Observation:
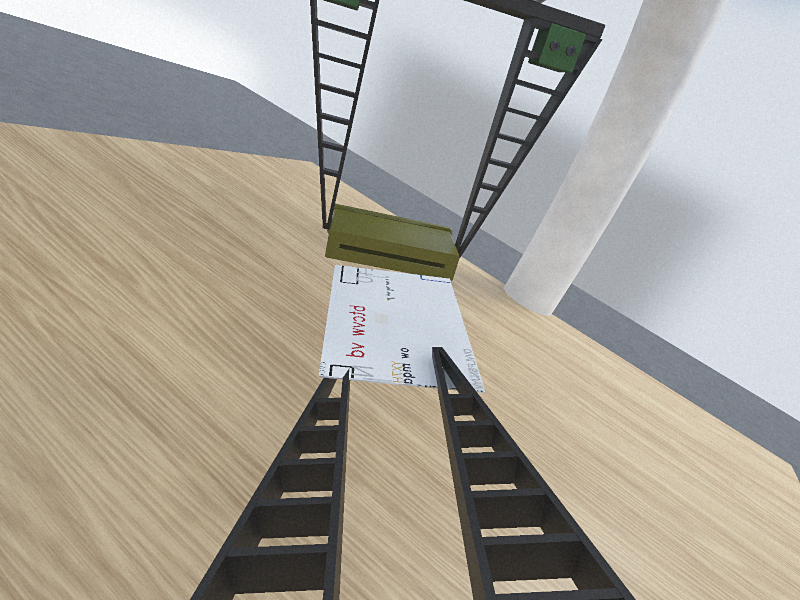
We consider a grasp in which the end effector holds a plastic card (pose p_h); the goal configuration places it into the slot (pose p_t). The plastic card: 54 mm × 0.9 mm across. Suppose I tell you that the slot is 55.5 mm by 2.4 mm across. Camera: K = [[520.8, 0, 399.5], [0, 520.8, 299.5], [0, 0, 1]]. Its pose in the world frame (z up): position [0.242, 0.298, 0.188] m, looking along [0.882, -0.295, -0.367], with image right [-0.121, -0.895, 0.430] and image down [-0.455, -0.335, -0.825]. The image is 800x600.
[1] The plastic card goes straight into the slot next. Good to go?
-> Not yet. Twist the plastic card 4.2 deg clockwise, as seen from its tail end. Move the plastic card 0.6 mm to the right and 3.3 mm away from the viewer. Then slide it straight in.

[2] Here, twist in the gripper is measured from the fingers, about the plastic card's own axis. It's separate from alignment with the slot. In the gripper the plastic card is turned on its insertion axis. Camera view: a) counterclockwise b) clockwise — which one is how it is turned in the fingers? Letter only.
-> b

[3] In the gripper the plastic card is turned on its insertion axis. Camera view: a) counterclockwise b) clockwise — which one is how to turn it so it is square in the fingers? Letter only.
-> a

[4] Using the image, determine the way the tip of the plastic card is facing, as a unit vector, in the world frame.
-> [1.00, -0.06, 0.04]

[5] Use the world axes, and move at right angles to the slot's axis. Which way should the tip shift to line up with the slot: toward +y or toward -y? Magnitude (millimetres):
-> 2.2 mm -y

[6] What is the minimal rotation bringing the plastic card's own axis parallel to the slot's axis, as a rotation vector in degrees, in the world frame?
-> [0, 0, 0]
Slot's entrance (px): (392, 256)
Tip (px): (393, 272)
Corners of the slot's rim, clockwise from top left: (339, 244), (445, 264), (443, 268), (339, 248)
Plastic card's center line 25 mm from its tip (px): (395, 297)
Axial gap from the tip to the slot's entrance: 26.6 mm
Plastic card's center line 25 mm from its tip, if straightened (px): (395, 297)
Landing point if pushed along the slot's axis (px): (391, 250)
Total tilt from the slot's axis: 0.0 deg
